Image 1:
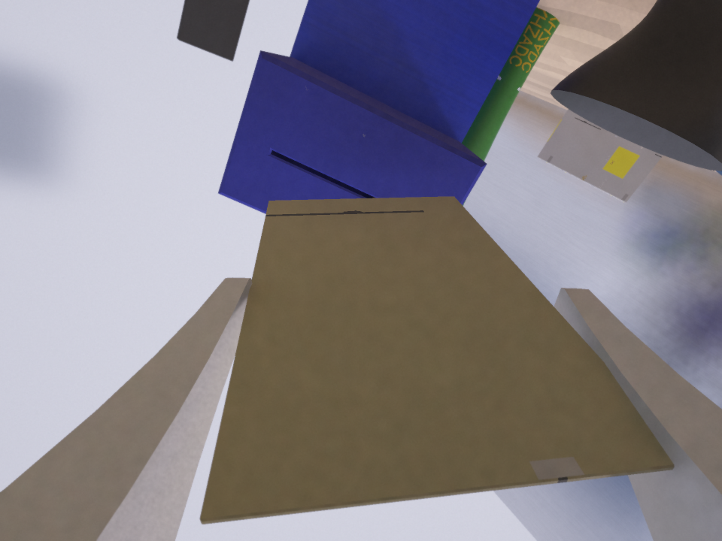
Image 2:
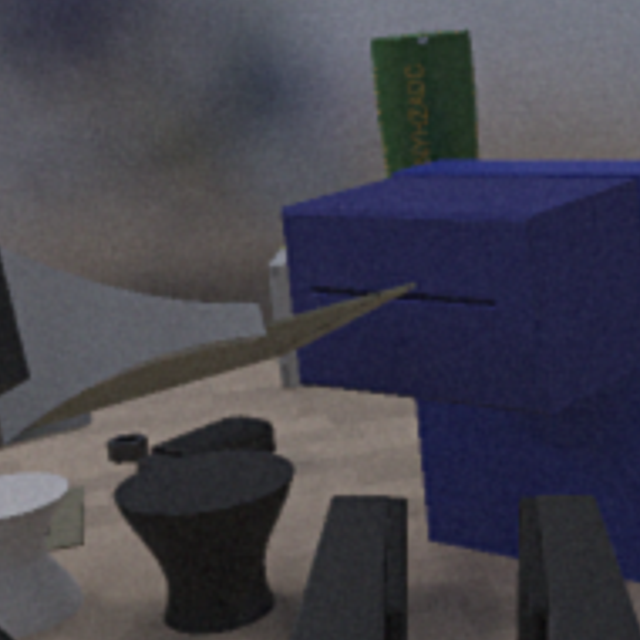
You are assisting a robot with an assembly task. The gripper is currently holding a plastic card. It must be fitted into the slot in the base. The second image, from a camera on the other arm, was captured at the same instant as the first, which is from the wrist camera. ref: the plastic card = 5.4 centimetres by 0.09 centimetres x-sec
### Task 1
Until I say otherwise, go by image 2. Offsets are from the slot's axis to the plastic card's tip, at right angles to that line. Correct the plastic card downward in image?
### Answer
No
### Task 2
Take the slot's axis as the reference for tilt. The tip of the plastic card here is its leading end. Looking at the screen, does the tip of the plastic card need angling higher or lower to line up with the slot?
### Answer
Higher
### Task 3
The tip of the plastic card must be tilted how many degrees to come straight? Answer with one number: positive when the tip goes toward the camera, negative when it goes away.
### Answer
-9°
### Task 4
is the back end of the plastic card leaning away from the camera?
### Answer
yes
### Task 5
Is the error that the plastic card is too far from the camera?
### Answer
Yes
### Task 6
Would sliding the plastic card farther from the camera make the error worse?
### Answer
Yes
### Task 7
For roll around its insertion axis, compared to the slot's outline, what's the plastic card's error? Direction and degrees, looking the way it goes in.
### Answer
Counterclockwise 24°
